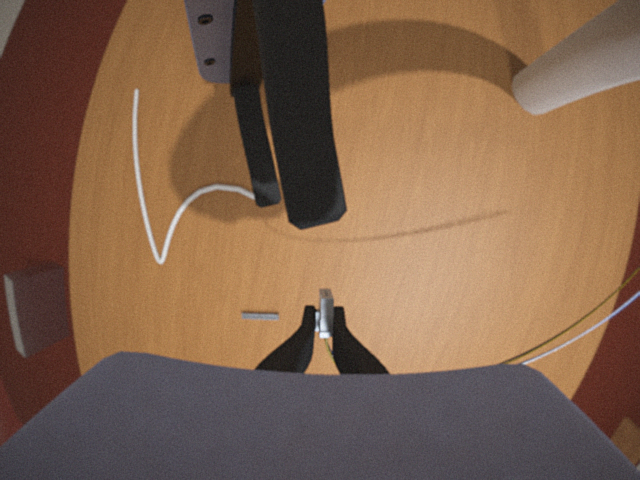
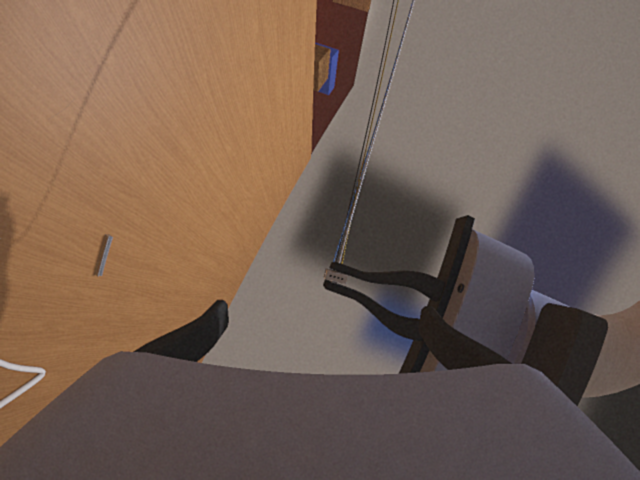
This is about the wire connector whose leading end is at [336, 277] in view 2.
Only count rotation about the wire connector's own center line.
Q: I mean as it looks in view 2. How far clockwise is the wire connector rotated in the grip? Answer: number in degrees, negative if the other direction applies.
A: -6
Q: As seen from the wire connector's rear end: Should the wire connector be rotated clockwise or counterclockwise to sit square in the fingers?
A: counterclockwise
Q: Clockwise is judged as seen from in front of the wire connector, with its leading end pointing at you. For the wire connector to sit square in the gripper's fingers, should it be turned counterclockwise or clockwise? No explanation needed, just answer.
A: clockwise
